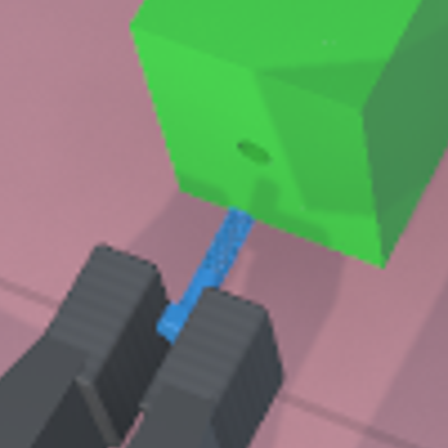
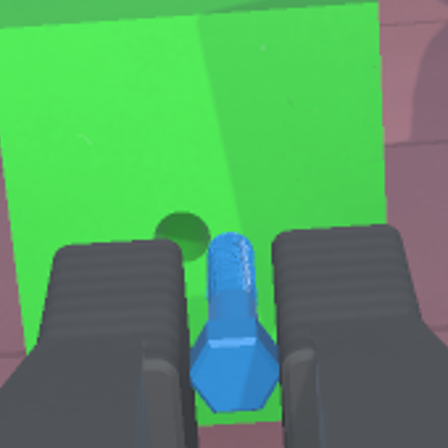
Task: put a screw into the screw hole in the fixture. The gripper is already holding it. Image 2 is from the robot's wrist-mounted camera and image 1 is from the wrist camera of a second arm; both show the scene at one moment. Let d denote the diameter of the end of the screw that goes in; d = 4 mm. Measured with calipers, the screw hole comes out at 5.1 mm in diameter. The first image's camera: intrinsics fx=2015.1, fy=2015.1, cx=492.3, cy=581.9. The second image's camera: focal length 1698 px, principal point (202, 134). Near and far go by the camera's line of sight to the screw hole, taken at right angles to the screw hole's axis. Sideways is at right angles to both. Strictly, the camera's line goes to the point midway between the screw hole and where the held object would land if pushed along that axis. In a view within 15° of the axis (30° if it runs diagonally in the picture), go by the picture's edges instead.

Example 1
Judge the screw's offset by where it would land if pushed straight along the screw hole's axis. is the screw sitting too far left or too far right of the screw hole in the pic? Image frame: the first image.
too far right
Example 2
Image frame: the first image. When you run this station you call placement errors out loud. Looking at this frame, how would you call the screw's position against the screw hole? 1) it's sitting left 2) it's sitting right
2
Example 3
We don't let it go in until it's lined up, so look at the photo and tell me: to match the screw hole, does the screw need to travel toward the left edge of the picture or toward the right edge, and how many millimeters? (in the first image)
Toward the left edge, 2.8 mm
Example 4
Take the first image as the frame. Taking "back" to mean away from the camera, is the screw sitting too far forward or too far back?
too far forward
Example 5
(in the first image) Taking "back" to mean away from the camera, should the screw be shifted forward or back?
back
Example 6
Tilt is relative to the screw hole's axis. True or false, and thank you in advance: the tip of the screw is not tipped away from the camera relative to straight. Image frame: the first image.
True
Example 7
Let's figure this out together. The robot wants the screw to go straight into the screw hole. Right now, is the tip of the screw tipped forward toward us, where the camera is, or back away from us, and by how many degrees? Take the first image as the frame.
Forward toward us, 2 degrees.
